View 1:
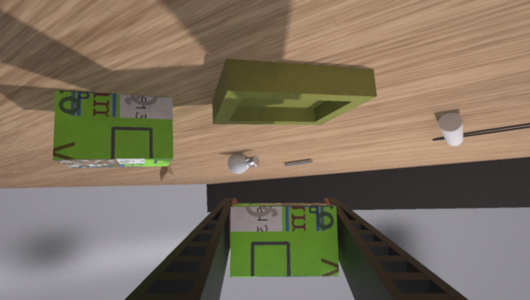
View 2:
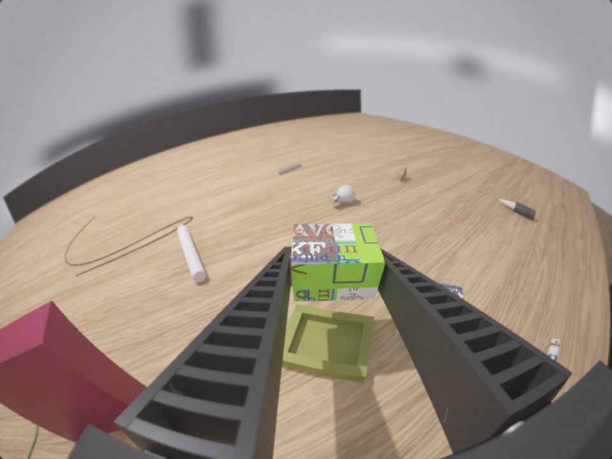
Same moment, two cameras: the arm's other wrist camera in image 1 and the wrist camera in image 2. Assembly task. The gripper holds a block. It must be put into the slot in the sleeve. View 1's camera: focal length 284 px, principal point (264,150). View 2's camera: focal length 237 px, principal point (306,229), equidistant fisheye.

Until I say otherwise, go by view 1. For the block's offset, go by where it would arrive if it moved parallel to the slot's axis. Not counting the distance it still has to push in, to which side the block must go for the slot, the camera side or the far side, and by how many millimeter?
To the camera side, 16.6 mm.
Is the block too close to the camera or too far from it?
Too far
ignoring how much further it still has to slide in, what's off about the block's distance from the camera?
it's too far
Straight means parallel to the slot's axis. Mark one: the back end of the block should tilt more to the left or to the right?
right
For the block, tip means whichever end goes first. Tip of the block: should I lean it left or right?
Left.
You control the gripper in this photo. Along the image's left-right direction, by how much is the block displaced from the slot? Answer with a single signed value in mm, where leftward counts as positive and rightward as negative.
+5.0 mm
